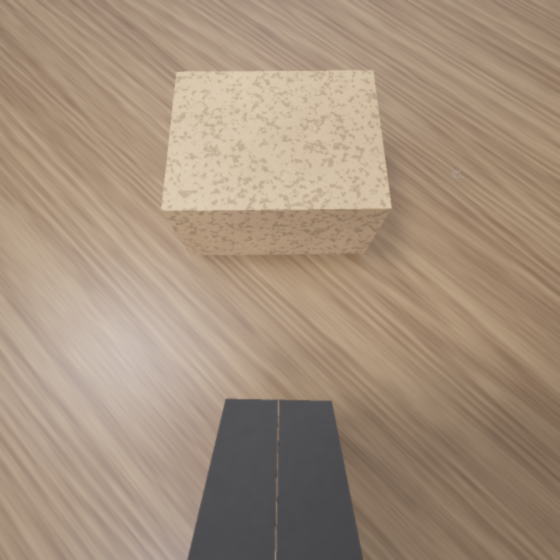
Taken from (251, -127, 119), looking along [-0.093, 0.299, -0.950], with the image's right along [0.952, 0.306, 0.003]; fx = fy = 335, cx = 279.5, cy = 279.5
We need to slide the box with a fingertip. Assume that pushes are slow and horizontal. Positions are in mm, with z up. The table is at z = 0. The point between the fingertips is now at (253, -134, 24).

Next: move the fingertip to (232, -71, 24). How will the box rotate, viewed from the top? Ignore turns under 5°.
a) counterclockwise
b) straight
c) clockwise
b

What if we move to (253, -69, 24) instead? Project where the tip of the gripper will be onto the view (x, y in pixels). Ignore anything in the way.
(340, 210)
